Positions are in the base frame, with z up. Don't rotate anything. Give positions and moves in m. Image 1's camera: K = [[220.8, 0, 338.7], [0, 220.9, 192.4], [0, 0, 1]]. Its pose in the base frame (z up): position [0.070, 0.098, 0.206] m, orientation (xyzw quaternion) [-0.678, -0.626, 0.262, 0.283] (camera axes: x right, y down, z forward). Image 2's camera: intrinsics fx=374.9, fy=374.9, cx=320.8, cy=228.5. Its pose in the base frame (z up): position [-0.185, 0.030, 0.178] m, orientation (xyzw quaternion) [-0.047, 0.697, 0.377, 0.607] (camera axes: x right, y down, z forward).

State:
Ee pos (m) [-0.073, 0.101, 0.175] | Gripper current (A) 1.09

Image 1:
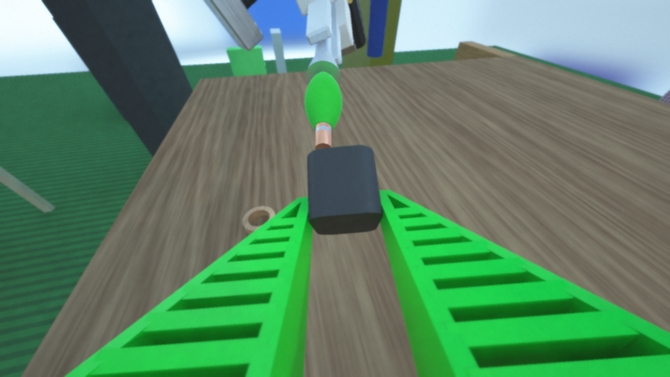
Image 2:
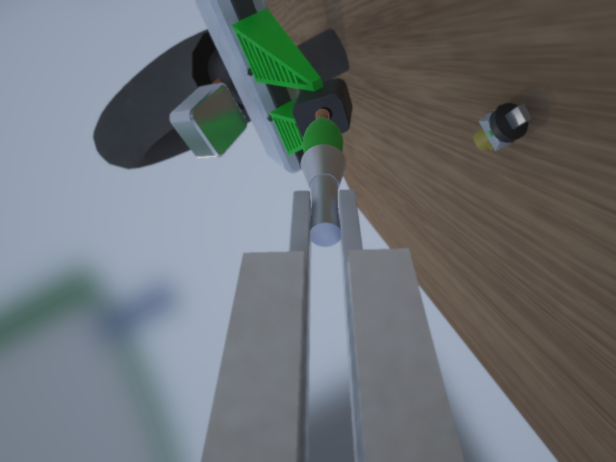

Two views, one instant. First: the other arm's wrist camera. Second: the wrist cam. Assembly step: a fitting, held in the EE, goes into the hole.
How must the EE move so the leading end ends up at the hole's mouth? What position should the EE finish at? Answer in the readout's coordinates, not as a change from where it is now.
[-0.062, 0.106, 0.172]
